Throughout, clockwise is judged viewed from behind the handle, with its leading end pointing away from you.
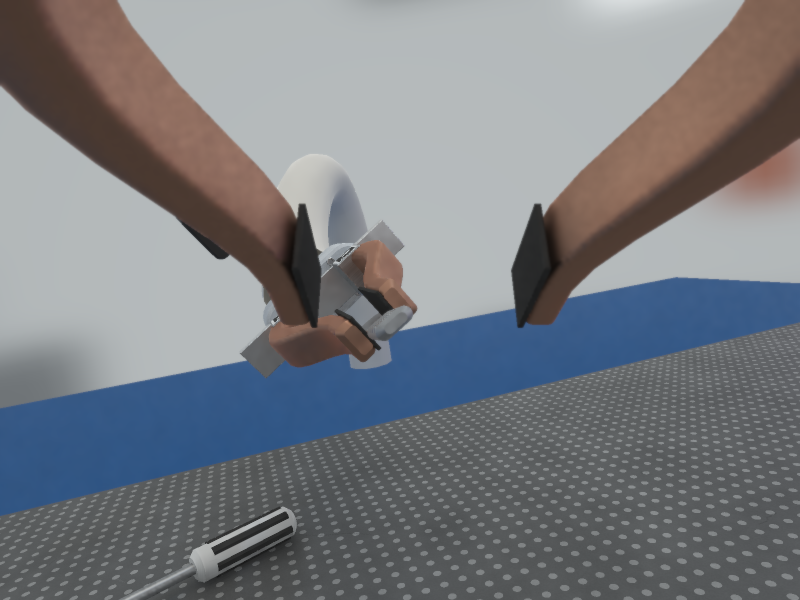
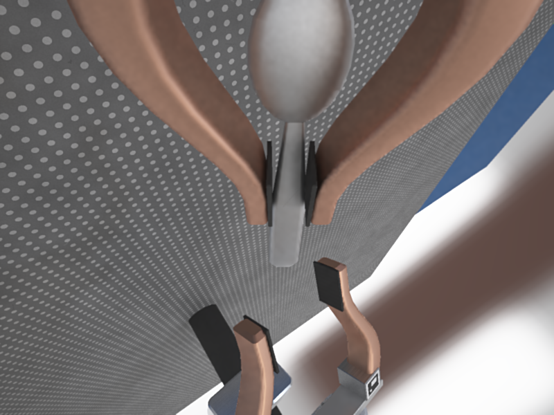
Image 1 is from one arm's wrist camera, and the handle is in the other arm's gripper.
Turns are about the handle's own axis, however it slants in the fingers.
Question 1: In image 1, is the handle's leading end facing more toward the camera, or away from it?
toward
